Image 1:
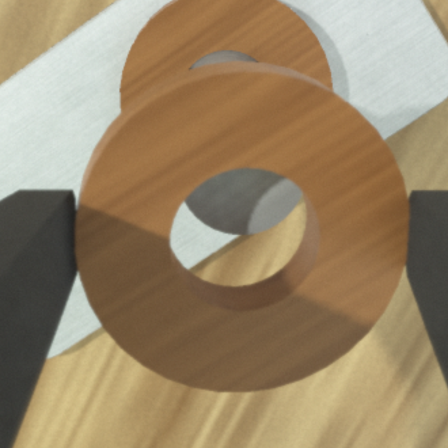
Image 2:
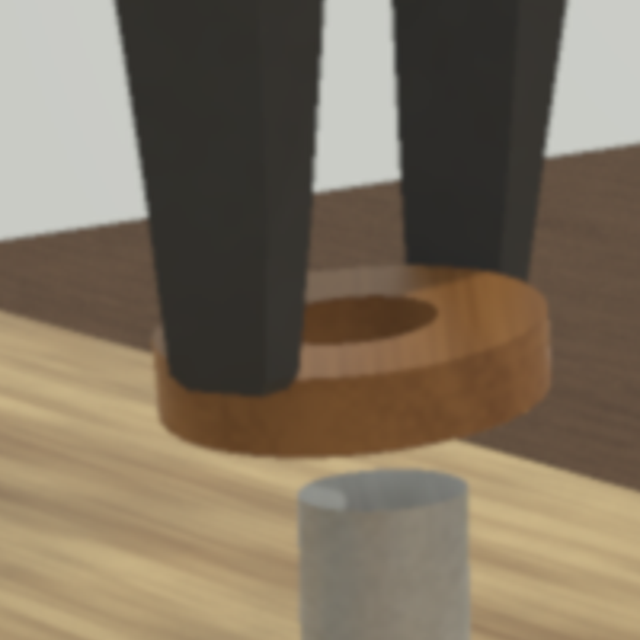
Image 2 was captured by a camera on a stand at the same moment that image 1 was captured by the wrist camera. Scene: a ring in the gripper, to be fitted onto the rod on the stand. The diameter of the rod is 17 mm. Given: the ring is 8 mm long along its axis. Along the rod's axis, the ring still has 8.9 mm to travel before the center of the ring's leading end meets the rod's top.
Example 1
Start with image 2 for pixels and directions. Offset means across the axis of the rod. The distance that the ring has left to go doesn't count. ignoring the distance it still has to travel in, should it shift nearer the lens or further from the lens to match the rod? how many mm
nearer the lens, 2.8 mm
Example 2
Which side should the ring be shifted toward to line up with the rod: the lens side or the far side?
the lens side
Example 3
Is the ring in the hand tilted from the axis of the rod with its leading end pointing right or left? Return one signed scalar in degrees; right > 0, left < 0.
2
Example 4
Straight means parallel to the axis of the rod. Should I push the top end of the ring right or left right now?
Right
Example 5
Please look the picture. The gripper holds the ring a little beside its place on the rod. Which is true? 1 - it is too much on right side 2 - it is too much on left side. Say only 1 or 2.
2
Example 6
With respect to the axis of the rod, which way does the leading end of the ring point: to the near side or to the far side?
Far side
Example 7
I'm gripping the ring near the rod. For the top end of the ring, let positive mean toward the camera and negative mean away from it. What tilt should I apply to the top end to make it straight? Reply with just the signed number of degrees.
-4
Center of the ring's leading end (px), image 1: (236, 220)
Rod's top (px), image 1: (241, 173)
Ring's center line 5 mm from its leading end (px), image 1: (242, 232)
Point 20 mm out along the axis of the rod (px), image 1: (251, 220)
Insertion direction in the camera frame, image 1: [-0.03, -0.33, 0.94]
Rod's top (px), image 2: (383, 489)
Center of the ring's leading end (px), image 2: (356, 397)
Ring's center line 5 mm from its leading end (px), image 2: (353, 349)
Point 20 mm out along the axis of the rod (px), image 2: (379, 292)
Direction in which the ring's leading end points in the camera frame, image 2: [0.04, 0.99, 0.14]
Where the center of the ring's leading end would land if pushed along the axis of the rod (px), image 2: (357, 484)
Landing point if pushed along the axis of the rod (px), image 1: (233, 199)
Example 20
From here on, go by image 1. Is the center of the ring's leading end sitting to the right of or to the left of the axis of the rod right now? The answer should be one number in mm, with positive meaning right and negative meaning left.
-1.7
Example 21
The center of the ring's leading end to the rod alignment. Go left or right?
Right
